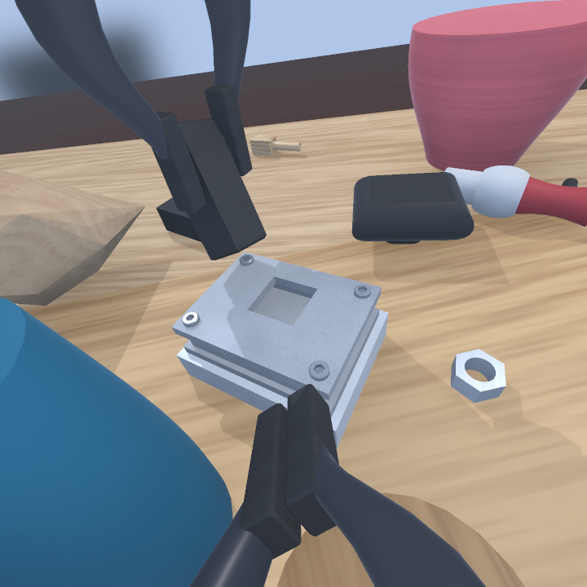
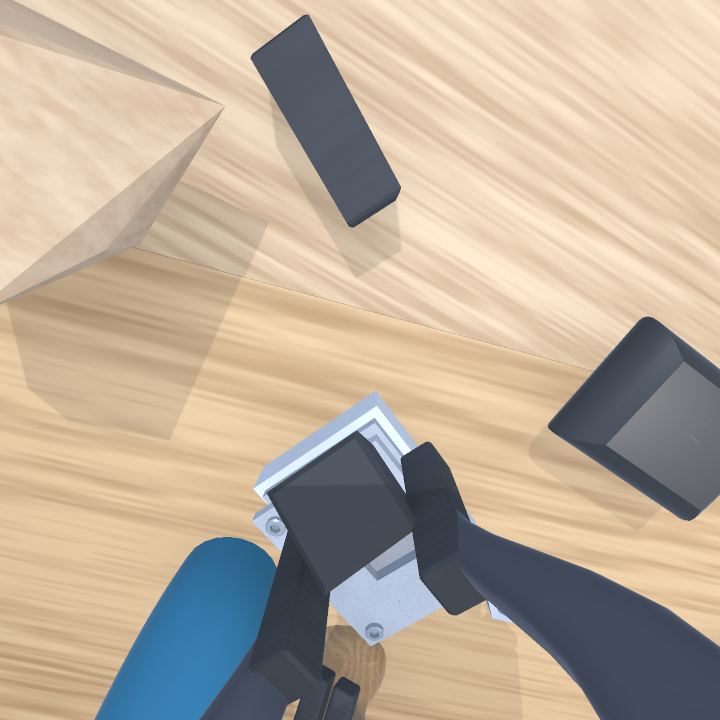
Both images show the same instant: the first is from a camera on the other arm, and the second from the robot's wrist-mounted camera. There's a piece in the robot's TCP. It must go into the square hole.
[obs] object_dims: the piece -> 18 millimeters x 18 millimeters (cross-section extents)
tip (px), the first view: (239, 249)
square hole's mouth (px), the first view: (282, 299)
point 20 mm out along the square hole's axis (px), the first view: (274, 258)
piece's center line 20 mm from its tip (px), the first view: (217, 203)
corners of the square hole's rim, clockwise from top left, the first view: (274, 276), (317, 288), (292, 325), (247, 309)
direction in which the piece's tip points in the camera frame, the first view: [0.39, 0.88, 0.27]
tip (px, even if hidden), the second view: (364, 490)
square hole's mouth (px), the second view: (384, 546)
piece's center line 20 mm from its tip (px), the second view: (357, 495)
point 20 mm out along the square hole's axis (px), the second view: (387, 600)
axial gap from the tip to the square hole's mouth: 9.4 mm
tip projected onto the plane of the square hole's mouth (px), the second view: (365, 472)
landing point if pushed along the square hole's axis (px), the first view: (245, 266)
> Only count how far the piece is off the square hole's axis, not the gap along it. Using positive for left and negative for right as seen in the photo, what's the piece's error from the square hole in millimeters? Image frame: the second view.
+5.3 mm
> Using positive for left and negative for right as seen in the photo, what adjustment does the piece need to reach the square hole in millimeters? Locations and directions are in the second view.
-5.3 mm
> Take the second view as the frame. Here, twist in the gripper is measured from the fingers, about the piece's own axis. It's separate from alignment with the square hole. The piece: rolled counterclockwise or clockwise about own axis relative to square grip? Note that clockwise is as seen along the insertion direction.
counterclockwise
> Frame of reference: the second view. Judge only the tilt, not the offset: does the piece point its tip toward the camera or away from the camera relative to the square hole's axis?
away
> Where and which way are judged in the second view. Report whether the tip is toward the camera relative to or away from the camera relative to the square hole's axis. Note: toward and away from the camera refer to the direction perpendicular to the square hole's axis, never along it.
toward
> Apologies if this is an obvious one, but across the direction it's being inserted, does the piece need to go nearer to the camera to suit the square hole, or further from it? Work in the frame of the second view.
further
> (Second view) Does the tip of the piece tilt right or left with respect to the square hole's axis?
right
